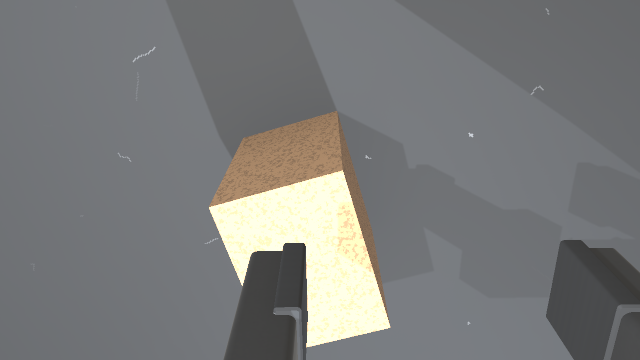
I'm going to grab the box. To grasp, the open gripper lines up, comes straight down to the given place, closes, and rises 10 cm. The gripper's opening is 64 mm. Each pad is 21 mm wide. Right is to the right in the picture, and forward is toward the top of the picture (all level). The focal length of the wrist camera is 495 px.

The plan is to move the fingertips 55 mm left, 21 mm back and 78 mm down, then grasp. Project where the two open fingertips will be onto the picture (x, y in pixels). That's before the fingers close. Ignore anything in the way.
(183, 219) and (333, 217)

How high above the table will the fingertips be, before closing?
64 mm

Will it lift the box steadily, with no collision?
No
